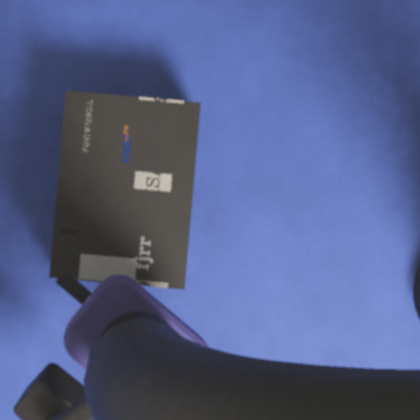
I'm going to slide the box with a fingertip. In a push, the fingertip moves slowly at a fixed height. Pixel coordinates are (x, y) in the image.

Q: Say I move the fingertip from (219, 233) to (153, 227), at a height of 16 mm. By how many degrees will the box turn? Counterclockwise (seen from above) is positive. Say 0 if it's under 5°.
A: -18
